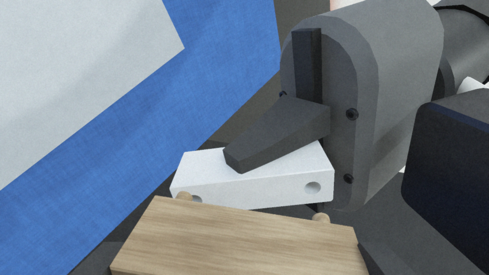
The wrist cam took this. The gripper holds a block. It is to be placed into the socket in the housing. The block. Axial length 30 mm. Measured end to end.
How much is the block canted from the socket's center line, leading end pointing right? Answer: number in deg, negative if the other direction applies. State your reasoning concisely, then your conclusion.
Leading end at [251, 206]
20 mm back along its center line: [244, 263]
If it were straight, that would be at [253, 264]
The difference has a component of 9.4 px left
At about 3.87 px/mm, that's 9.4 / 3.87 = 2.4 mm
Its back end leans asin(2.4 / 20) = 7° that way, so its leading end points right
Answer: 7

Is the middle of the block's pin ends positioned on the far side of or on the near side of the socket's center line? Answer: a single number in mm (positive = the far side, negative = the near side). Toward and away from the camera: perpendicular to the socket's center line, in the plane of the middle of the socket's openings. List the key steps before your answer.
Leading end at [251, 206], socket at [252, 194]
Gap along the axis ≈ 10.4 mm
Pushed straight in, it lands at [250, 185]
Its miss has a component of 9.2 px to the near side
Scale that way ≈ 2.04 px/mm
Offset = 9.2 / 2.04 = 4.5 mm
Answer: -4.5

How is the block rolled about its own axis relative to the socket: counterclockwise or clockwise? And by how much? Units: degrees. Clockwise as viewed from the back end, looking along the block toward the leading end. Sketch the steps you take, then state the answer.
Across its leading end, its midline runs from [177, 194] to [328, 218]
Matched to the socket, that would run from [180, 207] to [331, 205]
So it's rolled about 13° clockwise
Answer: Clockwise, 13°

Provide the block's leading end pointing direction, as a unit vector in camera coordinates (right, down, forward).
[0.12, -0.49, 0.87]

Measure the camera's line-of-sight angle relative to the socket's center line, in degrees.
43°
